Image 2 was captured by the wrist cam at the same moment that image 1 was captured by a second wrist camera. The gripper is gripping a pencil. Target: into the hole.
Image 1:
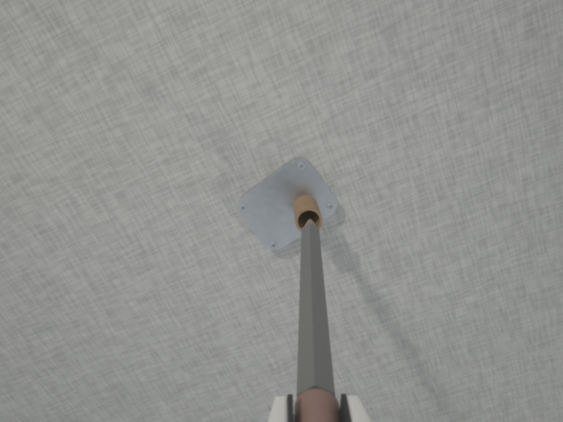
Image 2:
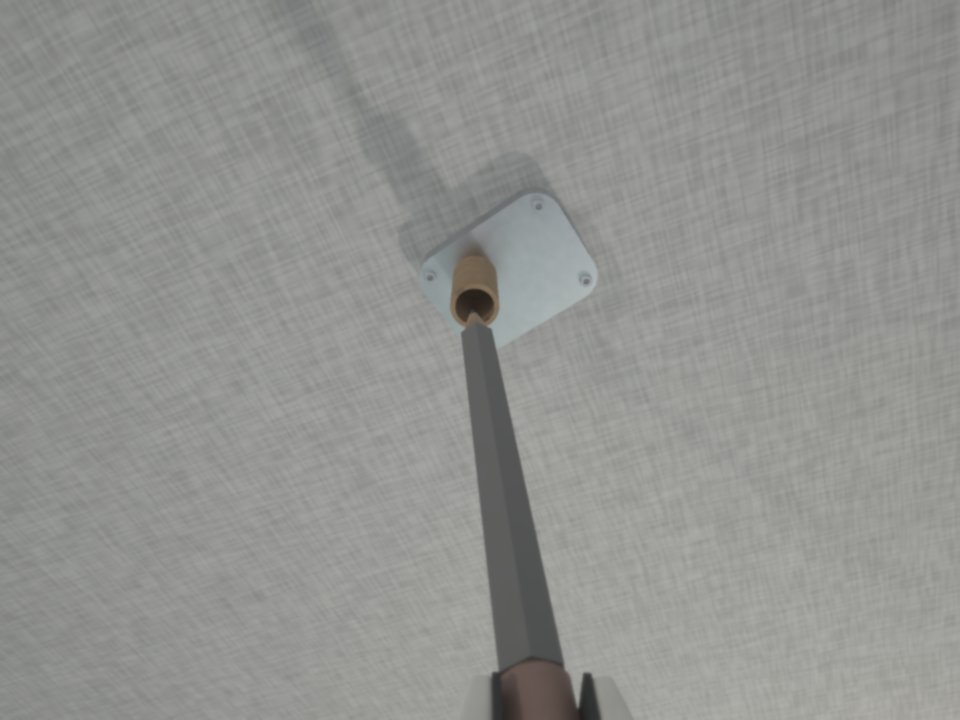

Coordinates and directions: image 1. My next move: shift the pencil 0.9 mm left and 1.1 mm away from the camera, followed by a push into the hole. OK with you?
No. Tilt the pencil's tail end 4° right, pivoting on its leading end. Then make that move, and guide it straight in.
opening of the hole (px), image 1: (308,221)
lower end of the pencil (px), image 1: (310,219)
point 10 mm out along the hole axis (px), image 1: (310,227)
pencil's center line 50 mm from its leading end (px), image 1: (311,260)
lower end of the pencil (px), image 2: (472,310)
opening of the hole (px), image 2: (474,306)
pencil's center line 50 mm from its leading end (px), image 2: (486,395)
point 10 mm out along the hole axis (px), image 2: (474,320)
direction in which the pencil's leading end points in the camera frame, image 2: [-0.08, -0.47, 0.88]
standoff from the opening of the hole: 0.2 mm
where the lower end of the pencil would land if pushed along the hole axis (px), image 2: (472,310)
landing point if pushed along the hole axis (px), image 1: (310,218)
